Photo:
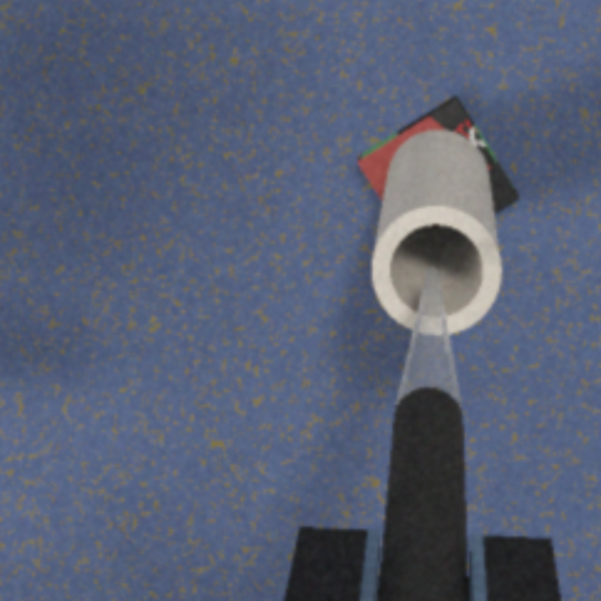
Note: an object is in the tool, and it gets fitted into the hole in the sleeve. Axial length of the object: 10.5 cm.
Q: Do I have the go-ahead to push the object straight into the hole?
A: Yes. It's lined up and straight, so push it straight in.
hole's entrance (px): [436, 270]
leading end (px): [432, 272]
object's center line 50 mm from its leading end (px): [428, 426]
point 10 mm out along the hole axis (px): [436, 293]
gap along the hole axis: 3.9 mm
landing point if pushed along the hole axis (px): [432, 263]
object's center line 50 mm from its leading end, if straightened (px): [428, 426]
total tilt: 0 degrees
